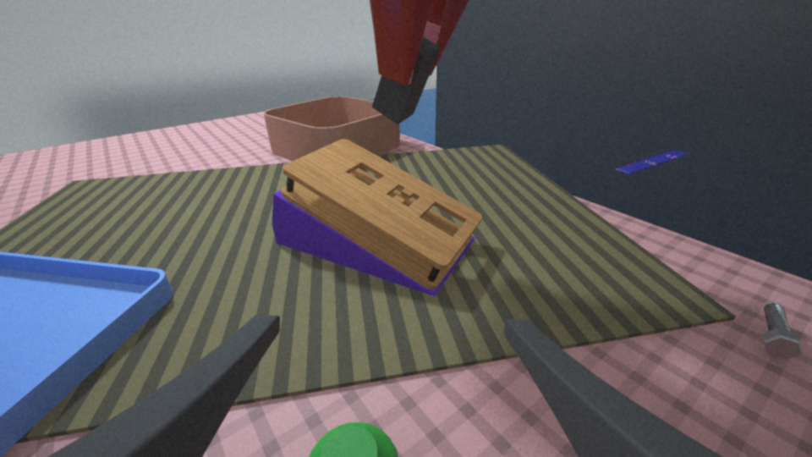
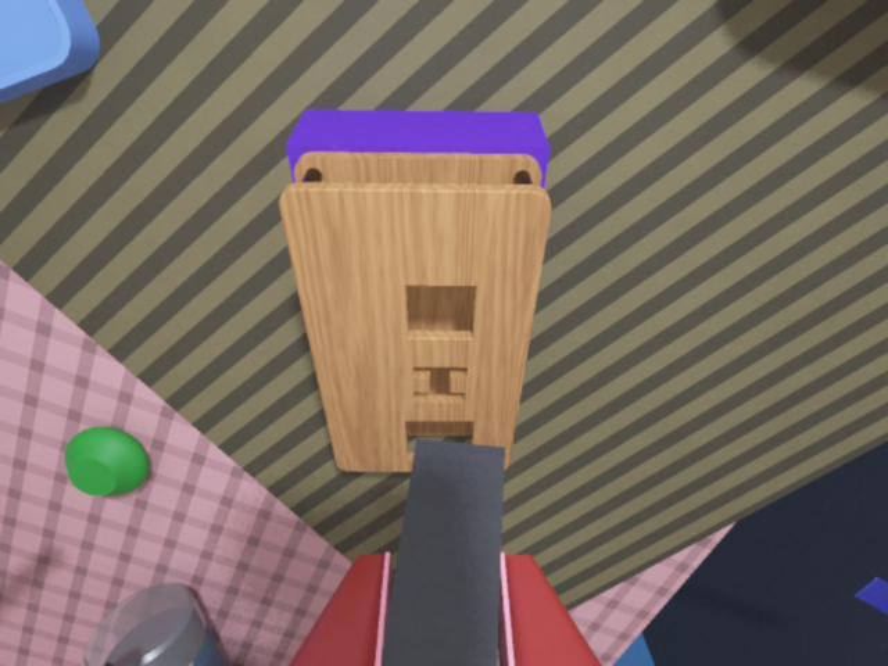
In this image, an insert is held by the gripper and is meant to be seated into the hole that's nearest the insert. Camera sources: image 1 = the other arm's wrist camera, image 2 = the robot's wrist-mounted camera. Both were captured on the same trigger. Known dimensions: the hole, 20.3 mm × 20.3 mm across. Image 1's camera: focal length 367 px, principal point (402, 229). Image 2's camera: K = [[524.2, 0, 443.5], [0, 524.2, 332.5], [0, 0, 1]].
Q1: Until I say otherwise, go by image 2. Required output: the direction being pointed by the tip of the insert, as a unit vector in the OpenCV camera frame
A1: [0.11, -0.76, 0.64]

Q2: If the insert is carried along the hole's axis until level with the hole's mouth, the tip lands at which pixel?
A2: (456, 328)

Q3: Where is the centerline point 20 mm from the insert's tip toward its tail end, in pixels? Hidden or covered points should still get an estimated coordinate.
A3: (451, 548)

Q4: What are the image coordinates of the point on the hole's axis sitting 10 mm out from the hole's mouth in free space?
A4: (440, 336)

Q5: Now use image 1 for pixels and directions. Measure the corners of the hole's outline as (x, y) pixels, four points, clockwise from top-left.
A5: (345, 171), (362, 162), (384, 175), (369, 185)

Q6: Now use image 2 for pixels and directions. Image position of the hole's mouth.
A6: (440, 313)

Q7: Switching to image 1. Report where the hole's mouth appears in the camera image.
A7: (365, 173)

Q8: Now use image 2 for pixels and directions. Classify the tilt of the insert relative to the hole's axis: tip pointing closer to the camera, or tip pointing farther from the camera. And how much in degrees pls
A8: 7 deg closer

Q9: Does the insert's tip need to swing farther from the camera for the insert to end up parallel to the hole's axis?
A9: Yes

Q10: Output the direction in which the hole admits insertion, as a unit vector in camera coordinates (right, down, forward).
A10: [0.00, -0.67, 0.74]

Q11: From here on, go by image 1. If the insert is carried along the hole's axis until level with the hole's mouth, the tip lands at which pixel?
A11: (375, 174)

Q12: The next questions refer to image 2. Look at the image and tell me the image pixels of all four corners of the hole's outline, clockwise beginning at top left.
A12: (405, 286), (475, 287), (472, 338), (408, 338)

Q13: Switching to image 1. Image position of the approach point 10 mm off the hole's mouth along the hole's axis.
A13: (368, 161)

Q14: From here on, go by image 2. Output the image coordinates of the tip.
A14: (459, 463)

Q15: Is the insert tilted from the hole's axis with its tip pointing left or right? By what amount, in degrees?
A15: 6 deg right

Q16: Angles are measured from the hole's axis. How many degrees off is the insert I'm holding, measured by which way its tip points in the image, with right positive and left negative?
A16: 6°

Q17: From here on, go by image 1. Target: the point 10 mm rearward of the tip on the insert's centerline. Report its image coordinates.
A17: (398, 97)

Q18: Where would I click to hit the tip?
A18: (393, 110)

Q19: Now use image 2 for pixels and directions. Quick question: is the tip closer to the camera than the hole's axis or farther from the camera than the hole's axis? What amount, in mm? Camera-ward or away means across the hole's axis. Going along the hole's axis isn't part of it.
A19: 5.8 mm farther

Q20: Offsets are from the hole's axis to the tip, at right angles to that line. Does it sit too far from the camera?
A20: Yes.

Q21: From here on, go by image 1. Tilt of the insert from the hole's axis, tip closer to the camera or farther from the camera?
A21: Farther

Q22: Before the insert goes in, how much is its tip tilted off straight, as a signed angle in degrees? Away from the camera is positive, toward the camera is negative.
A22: +9°
